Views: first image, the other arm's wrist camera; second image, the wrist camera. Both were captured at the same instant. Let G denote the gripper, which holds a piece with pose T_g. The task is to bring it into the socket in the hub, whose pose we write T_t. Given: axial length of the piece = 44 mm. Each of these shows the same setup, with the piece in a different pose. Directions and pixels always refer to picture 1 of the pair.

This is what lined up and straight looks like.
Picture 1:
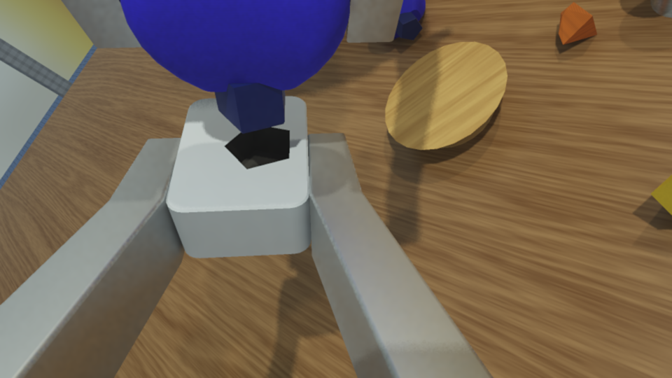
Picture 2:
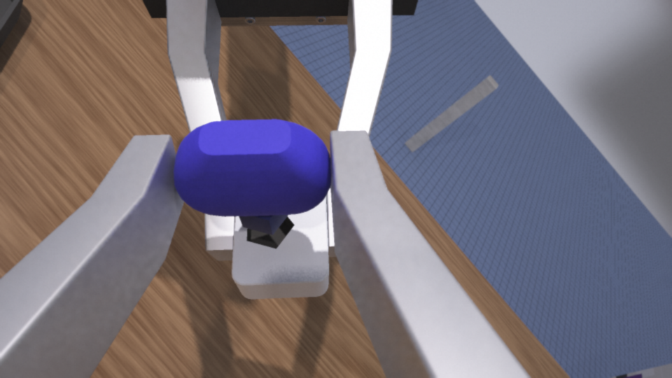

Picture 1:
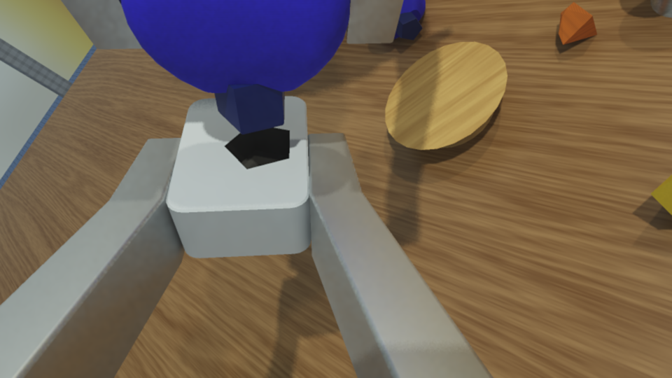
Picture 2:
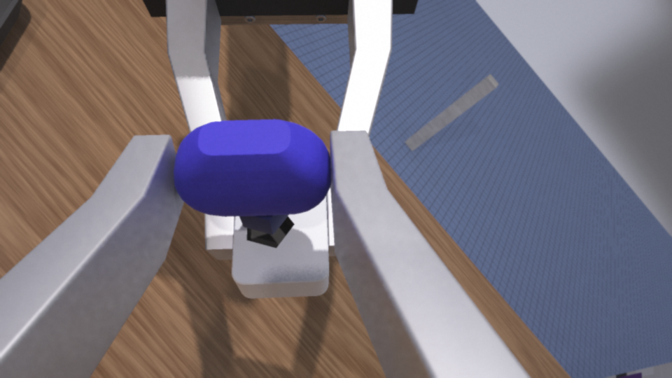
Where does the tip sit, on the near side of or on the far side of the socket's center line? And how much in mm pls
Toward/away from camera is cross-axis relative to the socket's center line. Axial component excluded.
0 mm
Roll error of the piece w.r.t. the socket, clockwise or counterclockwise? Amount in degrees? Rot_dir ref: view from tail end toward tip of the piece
0°
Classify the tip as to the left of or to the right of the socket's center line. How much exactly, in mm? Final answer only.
0 mm

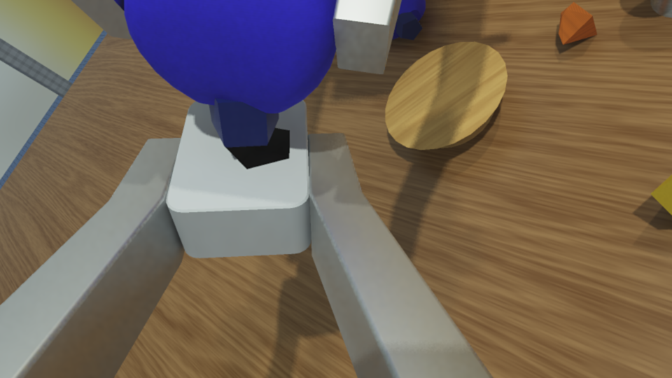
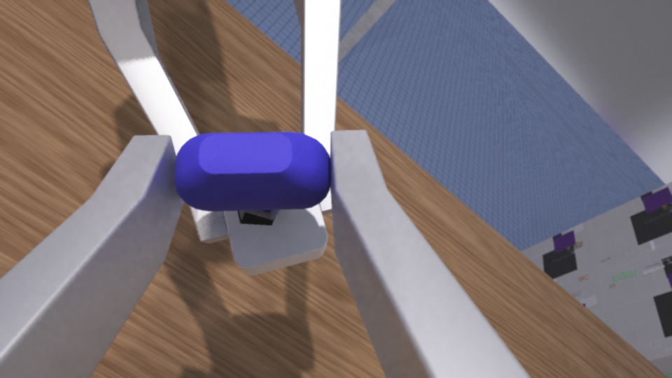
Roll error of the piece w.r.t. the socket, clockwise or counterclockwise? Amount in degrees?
clockwise, 13°
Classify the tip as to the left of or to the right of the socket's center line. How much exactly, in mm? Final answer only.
left, 3 mm

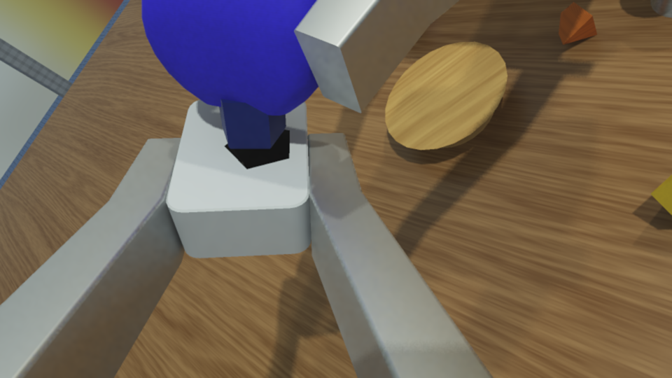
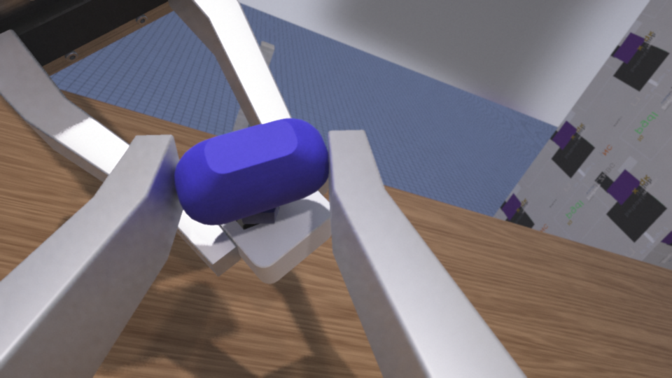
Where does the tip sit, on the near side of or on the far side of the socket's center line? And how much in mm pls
far side, 2 mm
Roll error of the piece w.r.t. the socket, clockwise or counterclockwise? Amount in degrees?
clockwise, 20°
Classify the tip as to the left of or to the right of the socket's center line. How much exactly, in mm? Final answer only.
left, 1 mm
